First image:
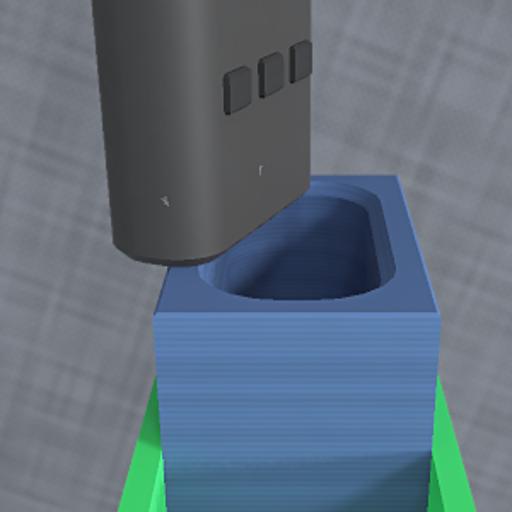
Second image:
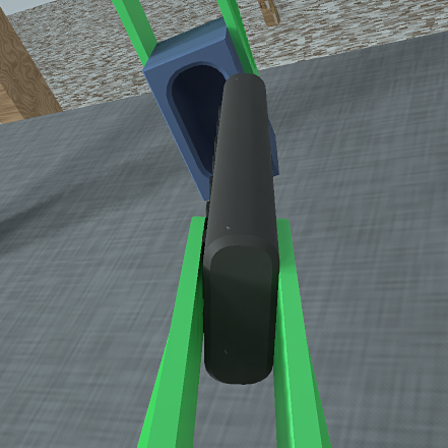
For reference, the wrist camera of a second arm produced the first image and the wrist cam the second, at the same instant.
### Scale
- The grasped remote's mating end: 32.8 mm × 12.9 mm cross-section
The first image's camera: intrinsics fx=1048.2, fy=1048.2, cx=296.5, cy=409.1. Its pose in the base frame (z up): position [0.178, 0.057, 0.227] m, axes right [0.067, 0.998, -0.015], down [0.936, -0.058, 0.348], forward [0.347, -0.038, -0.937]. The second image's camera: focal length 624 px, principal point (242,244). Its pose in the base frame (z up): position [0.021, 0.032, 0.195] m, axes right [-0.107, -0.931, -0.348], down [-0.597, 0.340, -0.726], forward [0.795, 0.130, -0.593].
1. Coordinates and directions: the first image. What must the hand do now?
Twist the grasped remote 23 degrees counterclockwise, as seen from its tail end. Move the grasped remote 8.9 mm right and 3.5 mm towards the camera. Then guide it straight in.
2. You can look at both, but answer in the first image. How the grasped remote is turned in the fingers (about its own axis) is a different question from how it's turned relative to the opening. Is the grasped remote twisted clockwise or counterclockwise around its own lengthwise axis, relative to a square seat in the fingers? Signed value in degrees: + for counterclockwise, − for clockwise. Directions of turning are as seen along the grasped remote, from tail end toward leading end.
0
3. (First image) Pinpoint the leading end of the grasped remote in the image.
(219,221)
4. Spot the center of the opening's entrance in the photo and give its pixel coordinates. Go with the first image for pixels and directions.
(296,231)
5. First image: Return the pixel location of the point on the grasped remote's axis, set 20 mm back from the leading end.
(212,41)
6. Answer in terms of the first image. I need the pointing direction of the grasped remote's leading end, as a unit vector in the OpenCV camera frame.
[0.00, 0.88, 0.48]
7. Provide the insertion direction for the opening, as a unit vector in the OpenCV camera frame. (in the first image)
[0.00, 0.88, 0.48]
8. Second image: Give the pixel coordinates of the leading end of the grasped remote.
(243,124)
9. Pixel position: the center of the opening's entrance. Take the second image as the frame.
(213,125)
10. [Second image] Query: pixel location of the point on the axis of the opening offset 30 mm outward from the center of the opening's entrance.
(208,163)
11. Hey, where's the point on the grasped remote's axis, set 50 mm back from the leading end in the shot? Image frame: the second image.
(242,194)
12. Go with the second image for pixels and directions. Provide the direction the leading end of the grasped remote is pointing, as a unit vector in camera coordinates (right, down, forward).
[0.01, -0.51, 0.86]
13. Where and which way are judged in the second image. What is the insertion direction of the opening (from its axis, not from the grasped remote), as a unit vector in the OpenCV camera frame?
[0.01, -0.51, 0.86]
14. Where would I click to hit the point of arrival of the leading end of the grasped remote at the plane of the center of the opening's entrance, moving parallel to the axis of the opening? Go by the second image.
(243,124)
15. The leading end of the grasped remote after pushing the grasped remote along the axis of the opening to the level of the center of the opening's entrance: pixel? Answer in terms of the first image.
(219,222)
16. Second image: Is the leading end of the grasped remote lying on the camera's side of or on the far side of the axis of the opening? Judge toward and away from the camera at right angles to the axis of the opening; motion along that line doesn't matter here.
Camera's side
